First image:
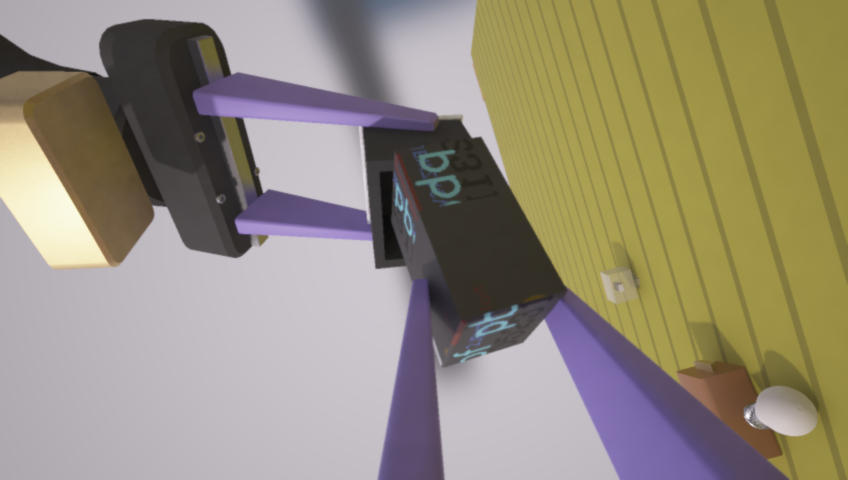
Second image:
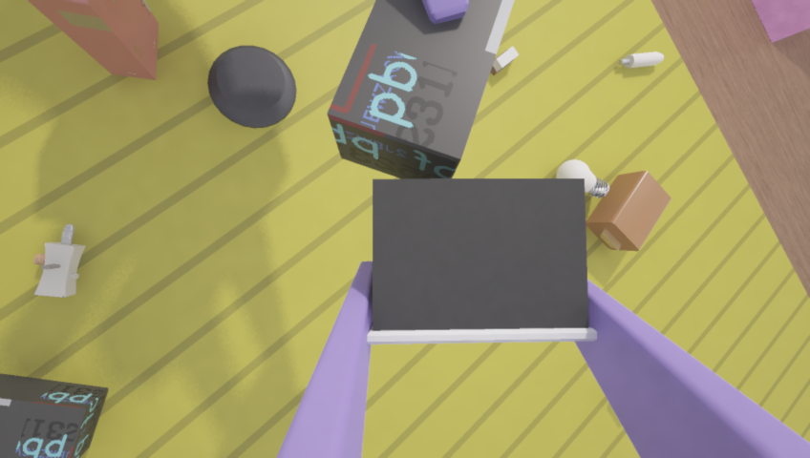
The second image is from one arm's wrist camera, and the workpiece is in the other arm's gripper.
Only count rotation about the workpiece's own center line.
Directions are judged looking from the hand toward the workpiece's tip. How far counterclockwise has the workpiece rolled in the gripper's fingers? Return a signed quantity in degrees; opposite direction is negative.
-6
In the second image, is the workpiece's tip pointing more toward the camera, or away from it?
Toward
